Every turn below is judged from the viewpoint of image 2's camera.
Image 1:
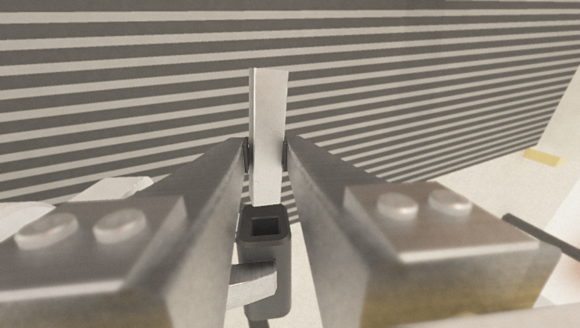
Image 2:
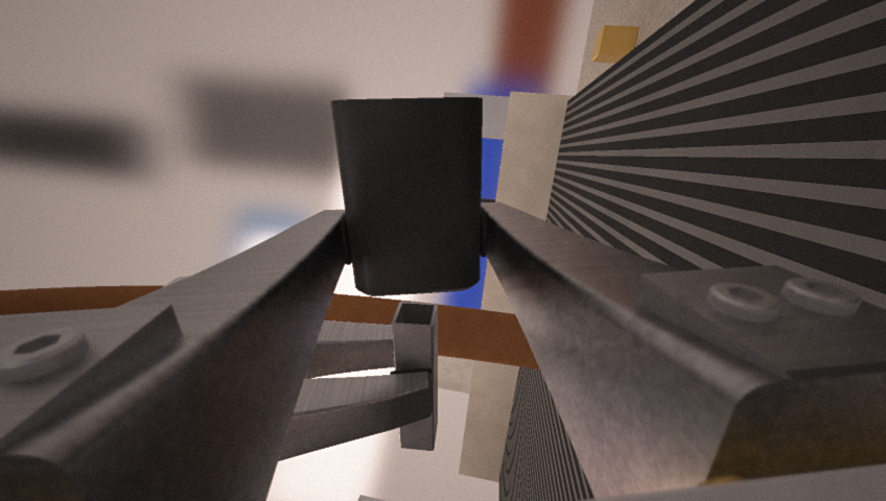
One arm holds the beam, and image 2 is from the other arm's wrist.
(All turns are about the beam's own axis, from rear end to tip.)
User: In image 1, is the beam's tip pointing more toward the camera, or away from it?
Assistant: away

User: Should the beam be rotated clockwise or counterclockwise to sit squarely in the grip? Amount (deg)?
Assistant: counterclockwise, 11°
